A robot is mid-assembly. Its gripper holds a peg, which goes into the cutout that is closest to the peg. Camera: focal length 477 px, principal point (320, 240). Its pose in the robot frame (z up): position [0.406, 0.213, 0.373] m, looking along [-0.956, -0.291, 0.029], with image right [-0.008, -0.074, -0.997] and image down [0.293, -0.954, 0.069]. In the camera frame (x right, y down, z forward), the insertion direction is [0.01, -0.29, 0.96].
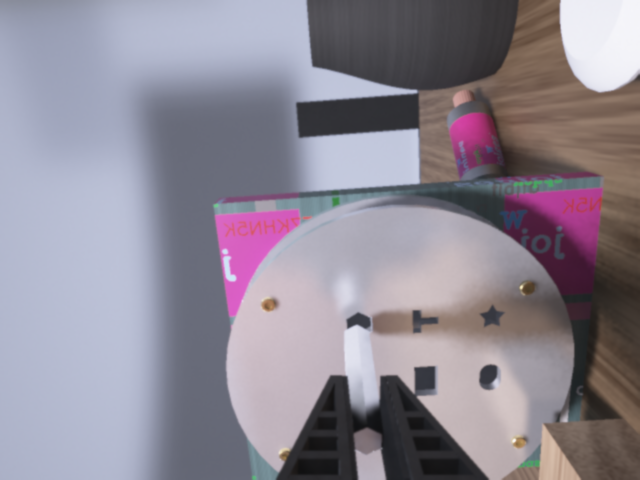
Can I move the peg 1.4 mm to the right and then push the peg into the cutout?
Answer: No. Tilt the peg's tail end 2° toward the viewer, pivoting on its tip. Turn it 4° anticlockwise, as seen from its tail end. Then make that move, and push it straight in.

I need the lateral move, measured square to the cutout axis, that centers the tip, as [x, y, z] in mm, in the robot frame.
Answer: [0.0, -0.3, -1.4]

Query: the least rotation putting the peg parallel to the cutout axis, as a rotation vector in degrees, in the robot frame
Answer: [0, 1, 3]

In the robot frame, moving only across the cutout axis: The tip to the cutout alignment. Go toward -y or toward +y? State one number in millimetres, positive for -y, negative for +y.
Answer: 0.3

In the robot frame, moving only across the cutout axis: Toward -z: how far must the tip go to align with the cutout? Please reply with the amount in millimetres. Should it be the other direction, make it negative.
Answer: 1.4

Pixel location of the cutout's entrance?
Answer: (359, 325)

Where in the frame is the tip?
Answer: (356, 336)

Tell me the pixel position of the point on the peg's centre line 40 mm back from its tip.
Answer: (365, 428)

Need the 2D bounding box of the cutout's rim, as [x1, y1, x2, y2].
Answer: [346, 313, 371, 337]

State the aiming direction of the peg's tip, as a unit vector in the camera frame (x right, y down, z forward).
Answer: [0.02, -0.34, 0.94]

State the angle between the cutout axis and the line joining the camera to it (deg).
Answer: 27°

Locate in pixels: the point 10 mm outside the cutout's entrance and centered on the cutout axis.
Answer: (361, 340)

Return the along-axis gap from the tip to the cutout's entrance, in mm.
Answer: 7.8 mm

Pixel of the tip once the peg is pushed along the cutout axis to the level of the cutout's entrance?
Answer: (354, 324)

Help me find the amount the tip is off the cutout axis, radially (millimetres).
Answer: 1.5 mm
